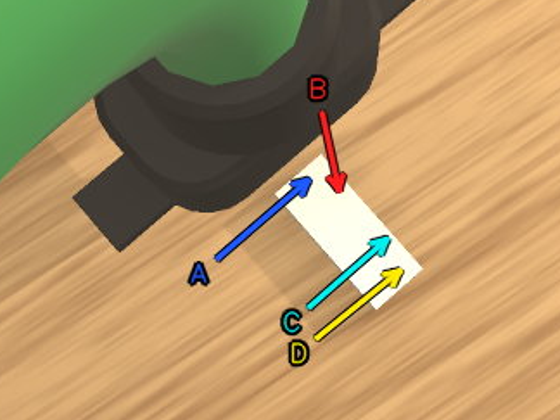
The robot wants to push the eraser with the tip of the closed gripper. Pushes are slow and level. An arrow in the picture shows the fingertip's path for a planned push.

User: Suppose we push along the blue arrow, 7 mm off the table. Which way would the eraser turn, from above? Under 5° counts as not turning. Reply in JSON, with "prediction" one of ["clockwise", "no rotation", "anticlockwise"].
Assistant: {"prediction": "clockwise"}
